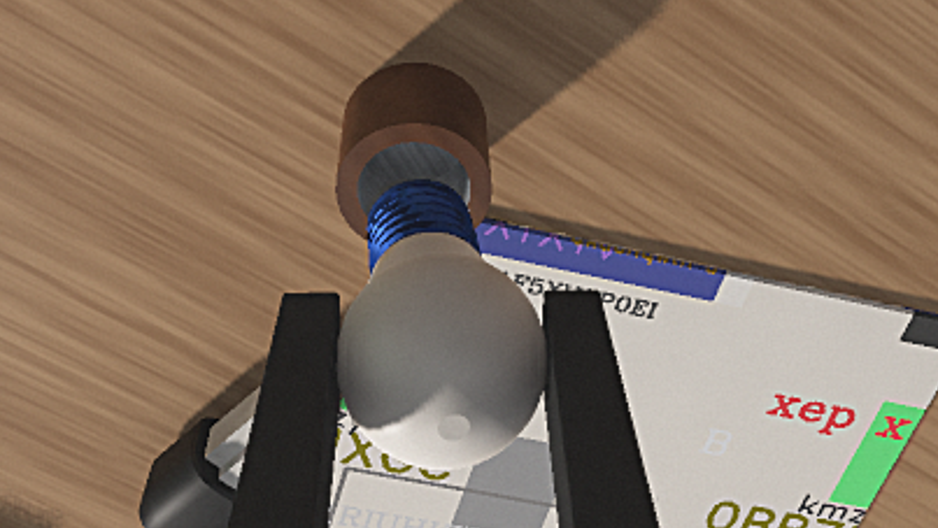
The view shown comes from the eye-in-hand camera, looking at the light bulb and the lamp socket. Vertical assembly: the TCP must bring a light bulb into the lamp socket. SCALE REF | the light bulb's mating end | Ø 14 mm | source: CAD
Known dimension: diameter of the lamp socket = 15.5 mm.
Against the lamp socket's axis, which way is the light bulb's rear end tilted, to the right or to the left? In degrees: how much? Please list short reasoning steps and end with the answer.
Leading end at (418, 223)
30 mm back along its center line: (443, 365)
If it were straight, that would be at (417, 384)
The difference has a component of 25.3 px to the right
At about 9.28 px/mm, that's 25.3 / 9.28 = 2.7 mm
Its rear end leans asin(2.7 / 30) = 5° that way, so its leading end points to the left
Final answer: Right, 5 degrees
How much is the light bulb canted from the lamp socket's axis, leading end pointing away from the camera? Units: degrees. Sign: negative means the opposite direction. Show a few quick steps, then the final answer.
If it were straight, the light bulb would be seen about 35° from end-on
It's seen about 31° from end-on
Its rear end leans 35 - 31 = 4° nearer to the camera, so its leading end points further from the camera
Final answer: 4
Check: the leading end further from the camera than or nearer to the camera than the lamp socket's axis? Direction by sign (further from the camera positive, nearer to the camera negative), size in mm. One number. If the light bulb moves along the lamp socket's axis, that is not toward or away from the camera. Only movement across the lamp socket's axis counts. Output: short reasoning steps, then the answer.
Leading end at (418, 223), lamp socket at (413, 190)
Gap along the axis ≈ 8.8 mm
Pushed straight in, it lands at (418, 185)
Its miss has a component of 5.0 px nearer to the camera
Scale that way ≈ 6.15 px/mm
Offset = 5.0 / 6.15 = 0.8 mm
Final answer: -0.8
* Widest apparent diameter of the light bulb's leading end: 103 px
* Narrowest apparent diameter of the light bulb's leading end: 89 px
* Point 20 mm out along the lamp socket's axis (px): (412, 282)
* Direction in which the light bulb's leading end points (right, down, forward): [-0.11, -0.38, 0.92]
